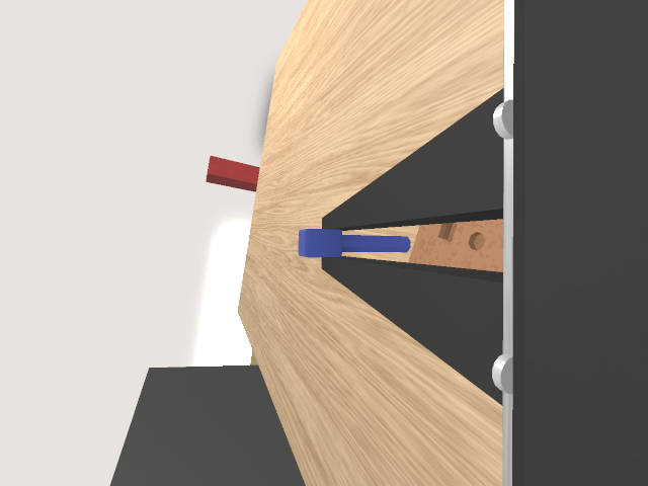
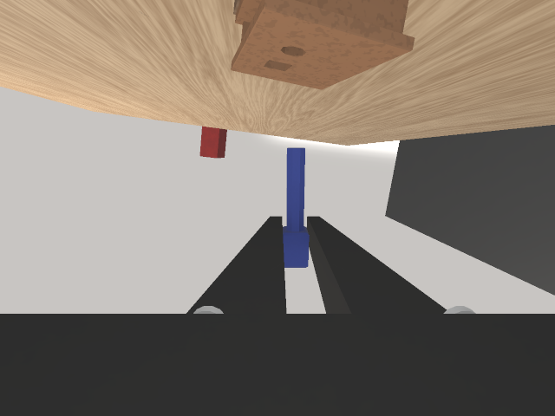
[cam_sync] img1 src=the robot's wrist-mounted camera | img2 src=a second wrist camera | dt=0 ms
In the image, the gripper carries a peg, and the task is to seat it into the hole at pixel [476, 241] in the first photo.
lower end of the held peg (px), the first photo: [405, 244]
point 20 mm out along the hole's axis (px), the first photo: [447, 235]
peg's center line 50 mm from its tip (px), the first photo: [311, 243]
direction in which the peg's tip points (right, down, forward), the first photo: [0.94, 0.02, 0.35]
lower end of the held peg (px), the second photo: [295, 147]
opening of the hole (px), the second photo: [293, 51]
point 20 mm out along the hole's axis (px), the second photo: [286, 106]
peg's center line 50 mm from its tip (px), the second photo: [294, 254]
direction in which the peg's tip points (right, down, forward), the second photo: [0.00, -0.98, -0.22]
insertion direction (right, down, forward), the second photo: [0.12, -0.98, -0.17]
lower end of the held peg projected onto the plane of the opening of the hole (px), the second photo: [307, 63]
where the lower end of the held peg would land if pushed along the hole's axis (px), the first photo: [456, 252]

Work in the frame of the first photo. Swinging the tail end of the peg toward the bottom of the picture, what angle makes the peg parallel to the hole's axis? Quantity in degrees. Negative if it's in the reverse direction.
-7.4

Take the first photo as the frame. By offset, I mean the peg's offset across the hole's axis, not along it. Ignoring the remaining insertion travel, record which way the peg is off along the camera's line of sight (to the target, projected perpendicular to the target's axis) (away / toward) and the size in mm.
Away, 10.8 mm

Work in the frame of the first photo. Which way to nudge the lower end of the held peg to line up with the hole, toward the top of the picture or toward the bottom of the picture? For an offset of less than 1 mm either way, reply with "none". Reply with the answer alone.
up

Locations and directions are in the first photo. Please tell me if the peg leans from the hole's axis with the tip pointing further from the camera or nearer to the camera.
nearer

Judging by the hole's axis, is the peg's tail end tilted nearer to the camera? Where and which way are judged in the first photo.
no

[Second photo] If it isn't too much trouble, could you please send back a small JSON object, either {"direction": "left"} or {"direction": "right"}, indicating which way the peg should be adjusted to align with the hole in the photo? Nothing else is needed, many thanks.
{"direction": "left"}
